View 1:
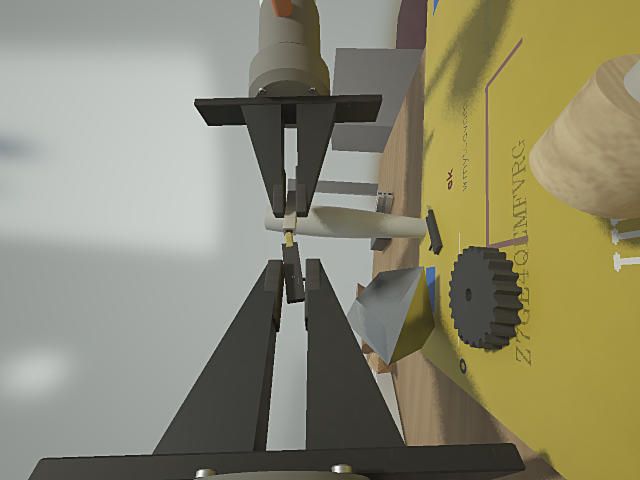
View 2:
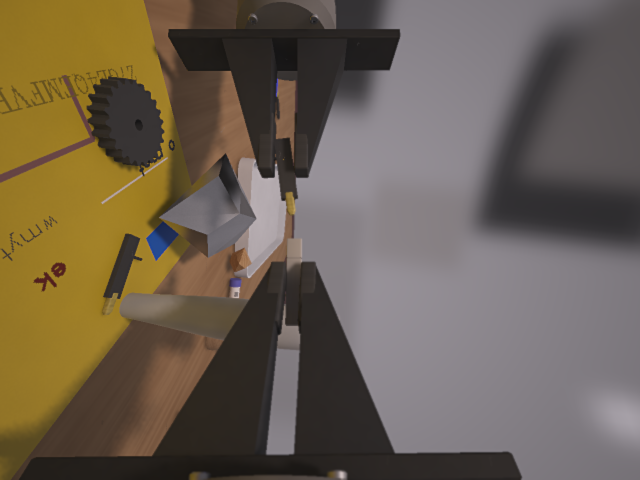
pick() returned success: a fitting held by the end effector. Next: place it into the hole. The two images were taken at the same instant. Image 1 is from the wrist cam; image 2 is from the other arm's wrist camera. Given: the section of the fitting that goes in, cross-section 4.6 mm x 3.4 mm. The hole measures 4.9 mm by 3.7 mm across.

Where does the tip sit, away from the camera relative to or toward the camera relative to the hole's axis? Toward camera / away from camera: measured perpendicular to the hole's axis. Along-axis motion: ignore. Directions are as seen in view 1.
Toward
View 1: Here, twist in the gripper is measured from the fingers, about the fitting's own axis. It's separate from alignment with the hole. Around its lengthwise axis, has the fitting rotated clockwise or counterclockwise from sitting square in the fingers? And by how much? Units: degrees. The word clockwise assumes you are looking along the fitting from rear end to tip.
Hard to tell from this view: probably between 24 deg clockwise and 21 deg counterclockwise. A closer look or another angle would help.
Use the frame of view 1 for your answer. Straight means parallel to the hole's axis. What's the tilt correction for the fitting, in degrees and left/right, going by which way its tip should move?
9° right
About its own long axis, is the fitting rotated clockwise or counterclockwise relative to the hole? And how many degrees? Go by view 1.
Can't tell exactly from this view: probably between 15 deg clockwise and 29 deg counterclockwise. A closer look or another angle would help.
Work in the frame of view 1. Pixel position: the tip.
(288, 233)
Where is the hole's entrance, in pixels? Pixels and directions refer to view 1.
(289, 231)
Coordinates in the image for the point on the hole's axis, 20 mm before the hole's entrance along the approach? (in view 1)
(287, 254)
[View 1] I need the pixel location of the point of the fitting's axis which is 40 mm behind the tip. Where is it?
(295, 290)
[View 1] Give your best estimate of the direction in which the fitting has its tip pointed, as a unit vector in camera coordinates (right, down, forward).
[-0.16, -0.71, 0.68]
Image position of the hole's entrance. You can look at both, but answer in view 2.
(294, 239)
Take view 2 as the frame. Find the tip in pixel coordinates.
(291, 214)
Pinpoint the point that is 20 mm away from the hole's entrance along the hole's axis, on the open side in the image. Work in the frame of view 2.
(295, 204)
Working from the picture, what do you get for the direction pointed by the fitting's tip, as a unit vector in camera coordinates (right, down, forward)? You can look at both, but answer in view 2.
[0.15, 0.95, -0.27]
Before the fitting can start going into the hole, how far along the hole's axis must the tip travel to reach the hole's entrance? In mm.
11 mm
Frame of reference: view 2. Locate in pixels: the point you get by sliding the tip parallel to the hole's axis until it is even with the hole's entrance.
(291, 235)
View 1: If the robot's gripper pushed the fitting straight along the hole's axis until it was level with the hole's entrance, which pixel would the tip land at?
(289, 221)
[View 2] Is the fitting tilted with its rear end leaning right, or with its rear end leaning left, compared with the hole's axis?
Left
